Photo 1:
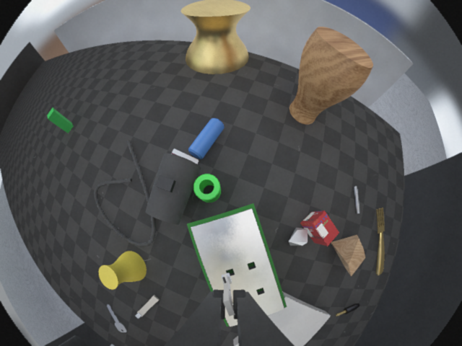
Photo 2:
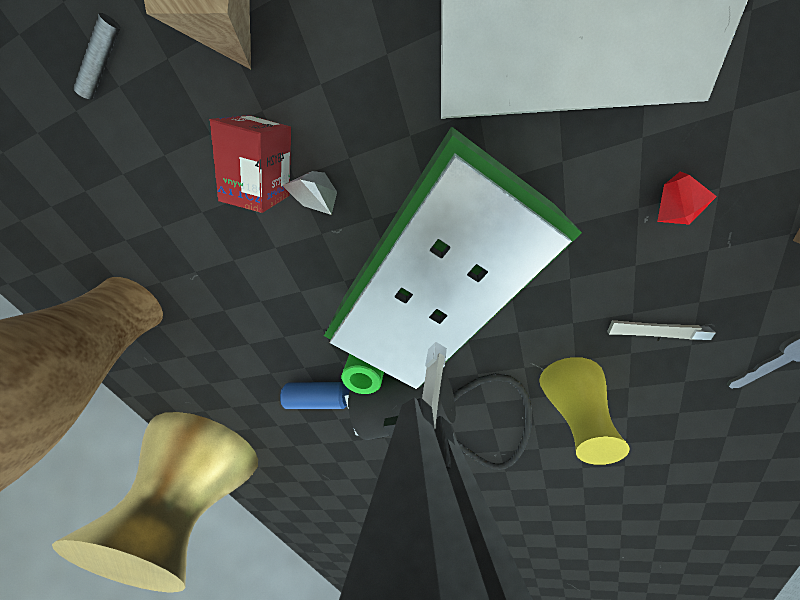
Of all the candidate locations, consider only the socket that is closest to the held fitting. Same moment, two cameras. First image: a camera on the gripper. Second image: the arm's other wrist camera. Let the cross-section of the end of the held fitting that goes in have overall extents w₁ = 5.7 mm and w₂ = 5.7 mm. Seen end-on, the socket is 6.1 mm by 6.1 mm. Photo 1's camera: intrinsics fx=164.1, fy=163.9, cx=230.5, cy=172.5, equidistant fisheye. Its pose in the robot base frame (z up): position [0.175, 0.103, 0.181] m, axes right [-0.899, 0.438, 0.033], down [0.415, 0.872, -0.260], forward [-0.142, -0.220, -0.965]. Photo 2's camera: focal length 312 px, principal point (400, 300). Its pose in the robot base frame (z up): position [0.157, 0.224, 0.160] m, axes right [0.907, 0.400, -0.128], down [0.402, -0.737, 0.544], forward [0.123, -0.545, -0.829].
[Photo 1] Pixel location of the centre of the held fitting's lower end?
(226, 277)
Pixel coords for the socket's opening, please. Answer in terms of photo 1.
(230, 272)
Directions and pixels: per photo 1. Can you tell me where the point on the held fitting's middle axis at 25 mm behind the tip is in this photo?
(227, 288)
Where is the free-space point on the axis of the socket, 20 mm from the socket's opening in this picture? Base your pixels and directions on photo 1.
(231, 281)
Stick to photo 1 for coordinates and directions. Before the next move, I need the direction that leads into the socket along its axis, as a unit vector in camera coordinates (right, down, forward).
[-0.03, 0.26, 0.97]
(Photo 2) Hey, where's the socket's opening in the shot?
(438, 316)
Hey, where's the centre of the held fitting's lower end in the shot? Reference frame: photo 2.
(437, 348)
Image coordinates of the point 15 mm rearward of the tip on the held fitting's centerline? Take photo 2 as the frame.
(433, 376)
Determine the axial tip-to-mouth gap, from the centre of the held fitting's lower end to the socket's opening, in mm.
16.9
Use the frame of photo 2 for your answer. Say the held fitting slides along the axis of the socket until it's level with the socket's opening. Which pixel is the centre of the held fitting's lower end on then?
(438, 323)
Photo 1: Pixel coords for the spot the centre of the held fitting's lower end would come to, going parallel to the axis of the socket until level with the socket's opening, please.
(226, 270)
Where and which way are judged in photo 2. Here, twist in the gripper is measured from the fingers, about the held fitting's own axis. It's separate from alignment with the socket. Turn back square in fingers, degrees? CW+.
+17°
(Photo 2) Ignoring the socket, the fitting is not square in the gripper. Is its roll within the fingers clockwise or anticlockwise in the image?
Anticlockwise
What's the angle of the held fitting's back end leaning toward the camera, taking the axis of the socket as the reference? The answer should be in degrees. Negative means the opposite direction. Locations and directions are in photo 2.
-2
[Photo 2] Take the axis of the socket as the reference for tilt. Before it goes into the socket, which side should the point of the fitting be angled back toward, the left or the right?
It should be angled back toward the left.
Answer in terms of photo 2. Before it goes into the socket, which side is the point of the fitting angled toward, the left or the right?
It's angled toward the right.
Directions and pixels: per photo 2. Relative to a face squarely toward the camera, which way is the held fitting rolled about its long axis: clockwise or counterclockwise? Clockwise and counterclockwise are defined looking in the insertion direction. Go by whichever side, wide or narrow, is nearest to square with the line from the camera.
Clockwise
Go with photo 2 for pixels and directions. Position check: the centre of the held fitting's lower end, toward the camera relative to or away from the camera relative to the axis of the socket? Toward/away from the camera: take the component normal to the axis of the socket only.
Away
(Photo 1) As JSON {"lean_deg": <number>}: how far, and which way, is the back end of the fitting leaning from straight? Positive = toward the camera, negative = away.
{"lean_deg": 4}
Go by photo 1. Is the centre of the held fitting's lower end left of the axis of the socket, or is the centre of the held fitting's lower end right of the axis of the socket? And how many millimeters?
3.2 mm left
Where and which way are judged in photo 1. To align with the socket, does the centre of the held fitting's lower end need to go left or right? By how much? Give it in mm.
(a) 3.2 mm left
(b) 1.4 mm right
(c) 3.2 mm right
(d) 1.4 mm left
c
